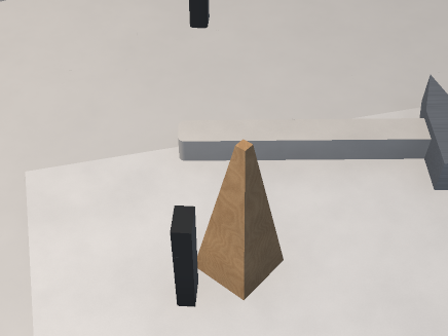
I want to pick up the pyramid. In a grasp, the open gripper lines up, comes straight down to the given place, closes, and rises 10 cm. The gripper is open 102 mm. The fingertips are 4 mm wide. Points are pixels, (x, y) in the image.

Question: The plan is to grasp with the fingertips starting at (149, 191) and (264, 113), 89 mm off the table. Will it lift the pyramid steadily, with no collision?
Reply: No
